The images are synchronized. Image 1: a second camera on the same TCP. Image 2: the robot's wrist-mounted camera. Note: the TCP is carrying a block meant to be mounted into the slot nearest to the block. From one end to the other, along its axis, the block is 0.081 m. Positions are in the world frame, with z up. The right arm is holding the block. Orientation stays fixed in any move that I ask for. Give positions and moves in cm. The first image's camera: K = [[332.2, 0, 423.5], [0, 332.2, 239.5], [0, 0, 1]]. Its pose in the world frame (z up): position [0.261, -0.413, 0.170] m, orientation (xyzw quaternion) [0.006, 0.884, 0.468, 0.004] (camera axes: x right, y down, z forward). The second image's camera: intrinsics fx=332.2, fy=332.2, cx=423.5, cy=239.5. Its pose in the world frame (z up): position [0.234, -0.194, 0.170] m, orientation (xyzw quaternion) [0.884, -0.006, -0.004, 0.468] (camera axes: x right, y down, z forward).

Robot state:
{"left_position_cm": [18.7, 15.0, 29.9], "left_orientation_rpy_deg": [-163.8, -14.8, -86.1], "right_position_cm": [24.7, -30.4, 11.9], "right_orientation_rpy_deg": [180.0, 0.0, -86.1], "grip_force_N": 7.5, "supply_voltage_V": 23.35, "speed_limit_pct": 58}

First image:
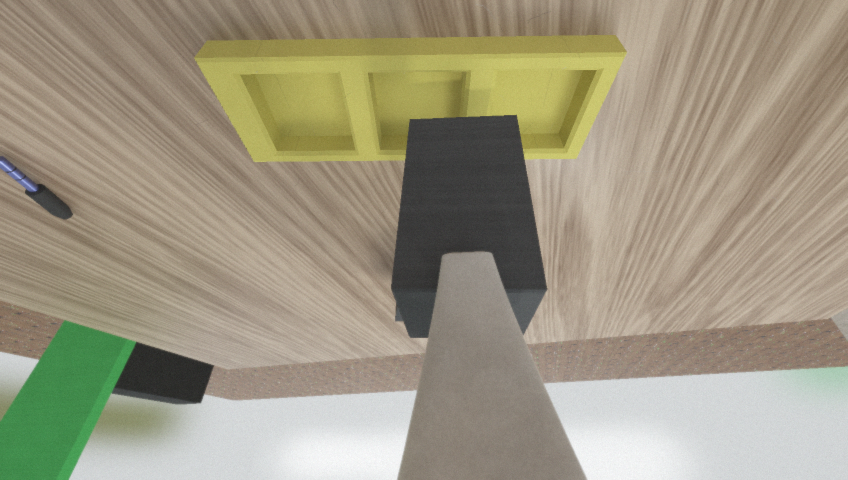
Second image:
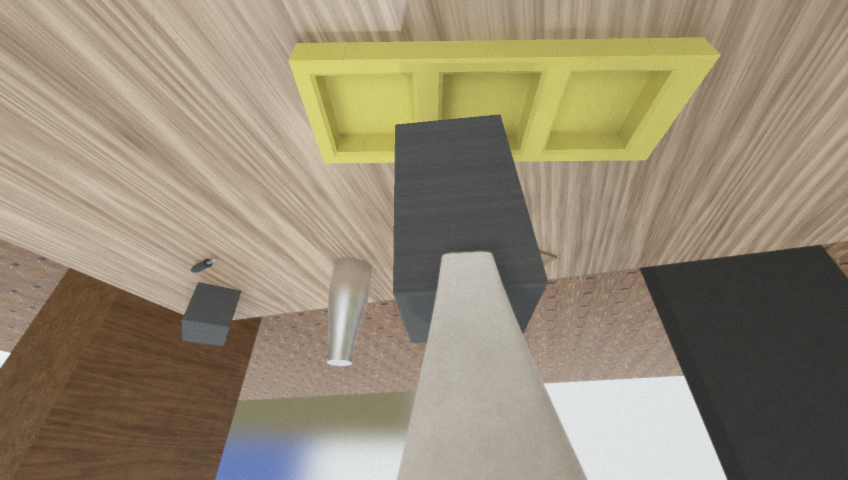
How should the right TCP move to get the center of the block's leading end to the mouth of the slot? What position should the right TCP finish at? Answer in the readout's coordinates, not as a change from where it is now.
[26.8, -30.4, 8.9]

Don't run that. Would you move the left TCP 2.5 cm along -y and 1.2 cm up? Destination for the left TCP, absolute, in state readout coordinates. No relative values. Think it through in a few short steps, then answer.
Now at [18.7, 15.0, 29.9]
Move by [0.0, -2.5, 1.2]
x: 18.7 + 0.0 = 18.7
y: 15.0 - 2.5 = 12.5
z: 29.9 + 1.2 = 31.1
Answer: [18.7, 12.5, 31.1]

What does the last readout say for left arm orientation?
[-163.8, -14.8, -86.1]
